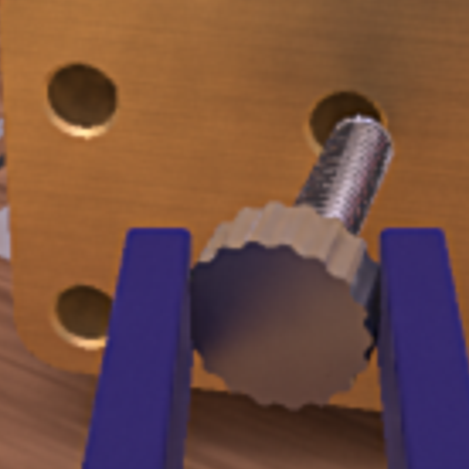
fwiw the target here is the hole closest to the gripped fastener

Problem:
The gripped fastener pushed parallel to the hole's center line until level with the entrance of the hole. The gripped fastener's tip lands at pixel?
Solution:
[365, 129]
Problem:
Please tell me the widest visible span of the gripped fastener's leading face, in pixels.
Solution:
64
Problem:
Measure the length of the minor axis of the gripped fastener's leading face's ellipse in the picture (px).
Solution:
55
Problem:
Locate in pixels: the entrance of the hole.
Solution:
[345, 128]
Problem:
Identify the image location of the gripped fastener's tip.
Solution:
[362, 145]
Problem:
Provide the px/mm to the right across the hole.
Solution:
6.6
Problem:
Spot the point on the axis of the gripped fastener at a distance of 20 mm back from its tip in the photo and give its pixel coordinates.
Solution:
[329, 211]
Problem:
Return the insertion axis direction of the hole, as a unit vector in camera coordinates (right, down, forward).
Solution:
[0.13, -0.45, 0.88]
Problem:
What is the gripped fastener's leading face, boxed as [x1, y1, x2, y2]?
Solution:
[331, 116, 393, 173]
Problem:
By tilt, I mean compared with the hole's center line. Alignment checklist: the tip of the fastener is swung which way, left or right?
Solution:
right
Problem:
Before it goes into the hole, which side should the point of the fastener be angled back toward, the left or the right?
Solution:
It should be angled back toward the left.
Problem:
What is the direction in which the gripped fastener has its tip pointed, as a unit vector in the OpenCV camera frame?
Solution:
[0.27, -0.43, 0.86]
